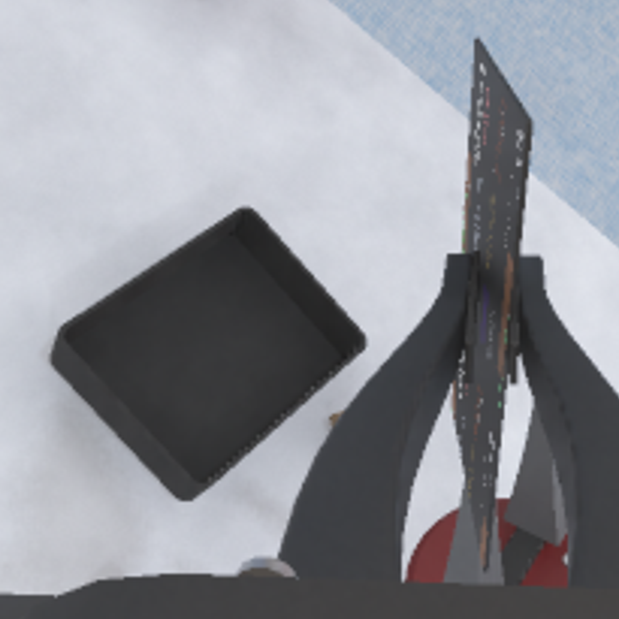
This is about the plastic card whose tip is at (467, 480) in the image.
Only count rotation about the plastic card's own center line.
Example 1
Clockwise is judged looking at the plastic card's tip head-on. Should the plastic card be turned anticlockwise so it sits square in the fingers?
yes

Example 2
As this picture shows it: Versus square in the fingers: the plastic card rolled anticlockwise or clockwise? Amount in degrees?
10 deg anticlockwise

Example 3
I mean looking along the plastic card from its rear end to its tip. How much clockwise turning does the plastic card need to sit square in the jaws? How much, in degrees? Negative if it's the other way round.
10
